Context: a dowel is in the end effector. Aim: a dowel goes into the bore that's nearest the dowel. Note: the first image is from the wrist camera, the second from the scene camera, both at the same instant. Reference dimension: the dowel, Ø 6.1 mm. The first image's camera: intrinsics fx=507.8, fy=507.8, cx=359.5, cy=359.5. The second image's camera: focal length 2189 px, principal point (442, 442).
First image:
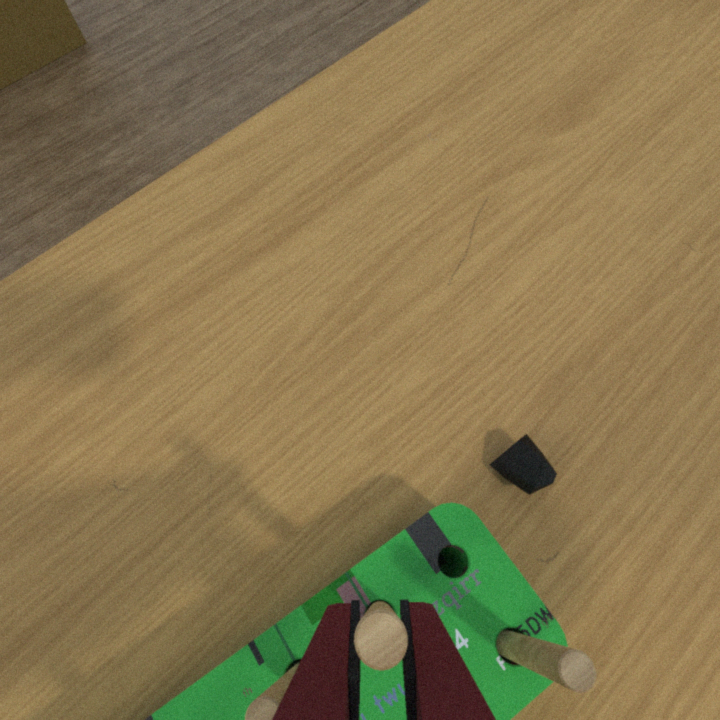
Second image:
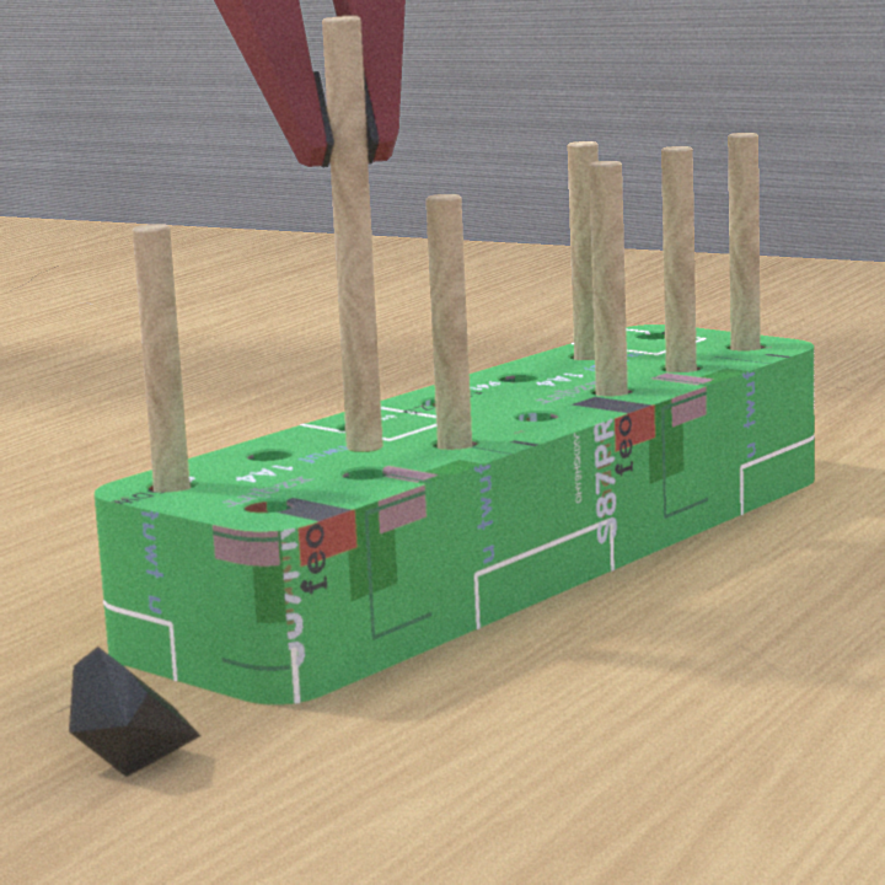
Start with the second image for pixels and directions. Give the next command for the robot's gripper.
It's lined up and straight, so slide it straight in.
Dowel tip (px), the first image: (380, 615)
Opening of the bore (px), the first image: (380, 617)
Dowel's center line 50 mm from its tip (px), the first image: (380, 628)
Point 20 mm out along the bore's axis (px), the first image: (380, 621)
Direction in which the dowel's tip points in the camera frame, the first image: [0.04, 0.42, 0.91]
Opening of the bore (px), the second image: (365, 472)
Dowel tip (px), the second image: (364, 448)
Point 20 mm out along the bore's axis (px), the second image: (359, 356)
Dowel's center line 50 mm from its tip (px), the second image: (348, 149)
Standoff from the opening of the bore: 4.4 mm
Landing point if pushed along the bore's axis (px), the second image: (366, 473)
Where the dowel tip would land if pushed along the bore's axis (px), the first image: (380, 614)
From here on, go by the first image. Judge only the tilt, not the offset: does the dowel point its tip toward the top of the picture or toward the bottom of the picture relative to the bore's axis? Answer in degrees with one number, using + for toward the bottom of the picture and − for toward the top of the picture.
0
